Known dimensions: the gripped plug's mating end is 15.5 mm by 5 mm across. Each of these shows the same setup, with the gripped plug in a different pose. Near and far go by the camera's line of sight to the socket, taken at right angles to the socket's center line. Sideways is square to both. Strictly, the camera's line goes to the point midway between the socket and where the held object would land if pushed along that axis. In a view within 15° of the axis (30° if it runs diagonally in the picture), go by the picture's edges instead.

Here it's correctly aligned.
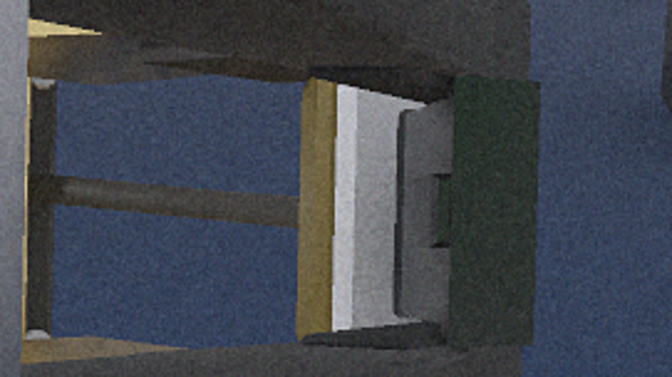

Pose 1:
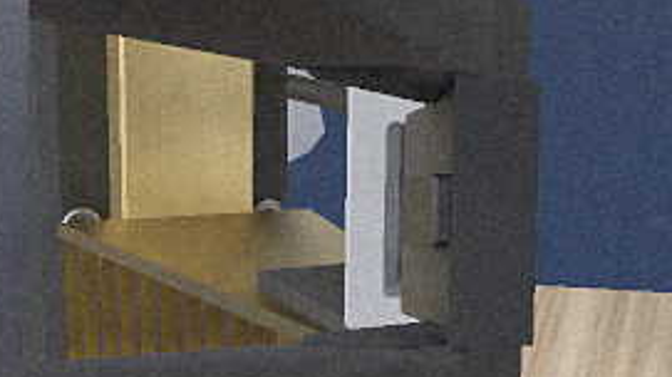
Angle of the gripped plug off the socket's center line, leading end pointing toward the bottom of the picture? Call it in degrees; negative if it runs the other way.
10.0
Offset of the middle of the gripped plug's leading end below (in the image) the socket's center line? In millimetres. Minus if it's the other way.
-3
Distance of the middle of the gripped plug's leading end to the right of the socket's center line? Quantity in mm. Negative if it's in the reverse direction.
4
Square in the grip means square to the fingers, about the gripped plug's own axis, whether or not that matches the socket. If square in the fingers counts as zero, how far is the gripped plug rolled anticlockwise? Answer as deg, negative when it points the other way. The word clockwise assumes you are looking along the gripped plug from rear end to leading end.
0.0
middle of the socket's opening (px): (416, 212)
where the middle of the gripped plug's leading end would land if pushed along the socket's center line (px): (464, 177)

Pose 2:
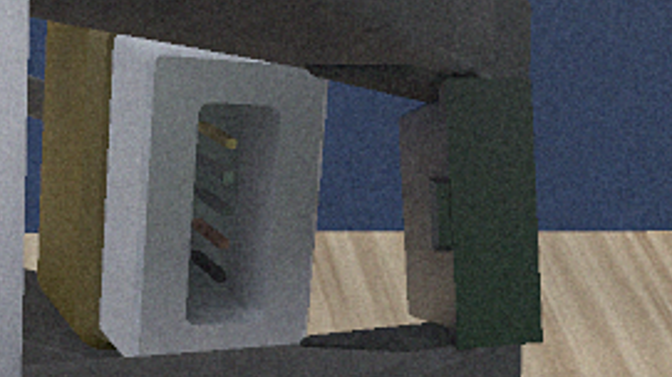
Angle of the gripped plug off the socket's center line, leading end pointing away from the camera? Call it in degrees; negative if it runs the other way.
20.3
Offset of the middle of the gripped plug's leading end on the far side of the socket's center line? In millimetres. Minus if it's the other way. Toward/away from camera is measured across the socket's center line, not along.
12
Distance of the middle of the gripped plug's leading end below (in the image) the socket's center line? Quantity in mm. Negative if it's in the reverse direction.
-8
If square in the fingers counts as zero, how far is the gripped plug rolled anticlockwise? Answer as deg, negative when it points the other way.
4.2
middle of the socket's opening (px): (233, 216)
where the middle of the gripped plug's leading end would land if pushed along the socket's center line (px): (421, 207)

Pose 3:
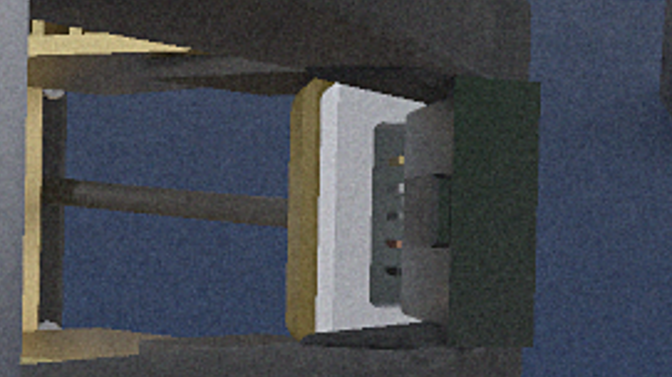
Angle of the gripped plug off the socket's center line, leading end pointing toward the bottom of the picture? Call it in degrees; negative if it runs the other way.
-0.1
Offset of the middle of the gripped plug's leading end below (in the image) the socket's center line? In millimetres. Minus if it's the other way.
0
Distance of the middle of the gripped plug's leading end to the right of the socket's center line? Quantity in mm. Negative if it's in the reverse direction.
0
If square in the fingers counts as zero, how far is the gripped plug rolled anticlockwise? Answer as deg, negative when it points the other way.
0.0
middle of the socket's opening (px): (404, 216)
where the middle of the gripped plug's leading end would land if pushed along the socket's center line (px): (401, 215)
